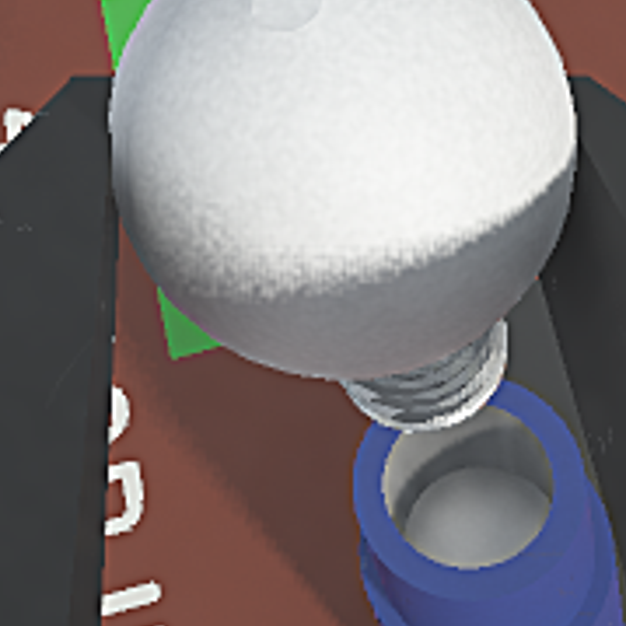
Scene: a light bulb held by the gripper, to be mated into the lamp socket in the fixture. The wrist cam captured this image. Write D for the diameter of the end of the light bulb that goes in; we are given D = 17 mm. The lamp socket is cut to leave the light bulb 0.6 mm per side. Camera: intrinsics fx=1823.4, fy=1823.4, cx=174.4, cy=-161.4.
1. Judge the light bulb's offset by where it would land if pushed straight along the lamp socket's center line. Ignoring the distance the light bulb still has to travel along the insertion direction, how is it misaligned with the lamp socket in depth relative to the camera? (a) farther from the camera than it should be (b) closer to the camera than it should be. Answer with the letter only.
a
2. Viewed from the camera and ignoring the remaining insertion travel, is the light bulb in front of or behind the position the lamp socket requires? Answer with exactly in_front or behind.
behind
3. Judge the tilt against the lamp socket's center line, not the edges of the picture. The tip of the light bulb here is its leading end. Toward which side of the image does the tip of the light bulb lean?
Right
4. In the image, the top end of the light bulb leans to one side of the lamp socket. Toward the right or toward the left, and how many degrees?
Toward the left, 3°
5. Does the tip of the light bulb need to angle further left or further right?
Further left
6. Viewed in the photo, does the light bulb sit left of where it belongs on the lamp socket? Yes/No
Yes
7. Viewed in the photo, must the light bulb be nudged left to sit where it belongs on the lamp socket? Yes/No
No
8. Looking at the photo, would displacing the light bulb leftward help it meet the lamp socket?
No
